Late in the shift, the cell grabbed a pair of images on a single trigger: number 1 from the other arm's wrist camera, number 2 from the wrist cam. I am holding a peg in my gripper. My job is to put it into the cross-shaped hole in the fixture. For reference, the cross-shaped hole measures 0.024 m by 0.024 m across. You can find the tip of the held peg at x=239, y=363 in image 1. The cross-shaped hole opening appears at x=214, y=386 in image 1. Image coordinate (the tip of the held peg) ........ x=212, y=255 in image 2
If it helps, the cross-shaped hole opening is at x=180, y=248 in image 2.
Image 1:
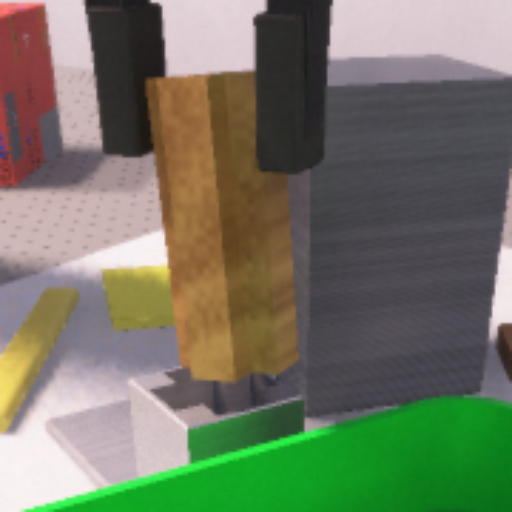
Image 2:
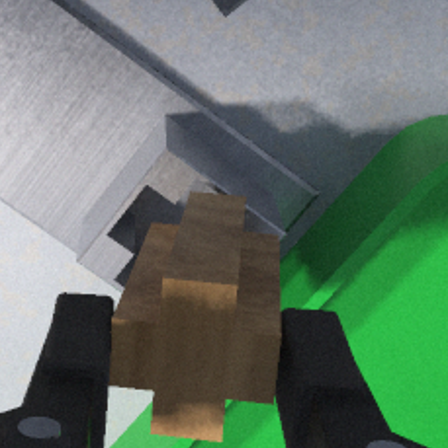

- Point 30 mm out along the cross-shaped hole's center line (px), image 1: x=208, y=236
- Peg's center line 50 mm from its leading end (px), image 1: x=213, y=82
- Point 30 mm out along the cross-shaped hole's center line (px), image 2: x=186, y=315
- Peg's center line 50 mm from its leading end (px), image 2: x=193, y=358
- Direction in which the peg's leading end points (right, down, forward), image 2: [0.14, -0.27, 0.95]
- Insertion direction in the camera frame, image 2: [0.03, -0.34, 0.94]
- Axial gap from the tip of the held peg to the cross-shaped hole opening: 0.6 cm
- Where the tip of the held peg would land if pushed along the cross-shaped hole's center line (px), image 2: x=210, y=244
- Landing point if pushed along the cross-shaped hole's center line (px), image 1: x=240, y=389

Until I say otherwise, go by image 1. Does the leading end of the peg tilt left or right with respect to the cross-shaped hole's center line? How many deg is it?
Right, 4 degrees

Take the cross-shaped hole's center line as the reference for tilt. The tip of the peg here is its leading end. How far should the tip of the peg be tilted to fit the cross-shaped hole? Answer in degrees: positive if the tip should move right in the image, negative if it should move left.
-4°

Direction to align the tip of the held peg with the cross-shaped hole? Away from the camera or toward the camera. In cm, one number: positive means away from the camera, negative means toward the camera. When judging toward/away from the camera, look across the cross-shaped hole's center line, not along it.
0.1

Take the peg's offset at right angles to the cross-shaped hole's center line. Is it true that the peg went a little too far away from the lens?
No

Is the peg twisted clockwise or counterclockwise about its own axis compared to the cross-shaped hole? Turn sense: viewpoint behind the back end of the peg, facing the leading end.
Counterclockwise

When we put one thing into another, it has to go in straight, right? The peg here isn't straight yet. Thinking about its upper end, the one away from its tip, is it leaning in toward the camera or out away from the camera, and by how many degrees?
Out away from the camera, 7 degrees.

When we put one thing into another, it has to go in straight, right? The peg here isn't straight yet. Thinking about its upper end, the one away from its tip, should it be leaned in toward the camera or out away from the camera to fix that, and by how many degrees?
In toward the camera, 7 degrees.
